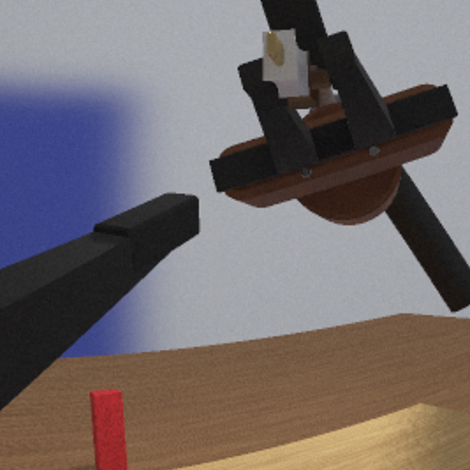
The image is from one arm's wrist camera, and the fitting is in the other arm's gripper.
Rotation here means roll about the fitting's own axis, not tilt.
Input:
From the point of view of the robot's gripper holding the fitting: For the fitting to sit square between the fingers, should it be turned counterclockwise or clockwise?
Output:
Clockwise
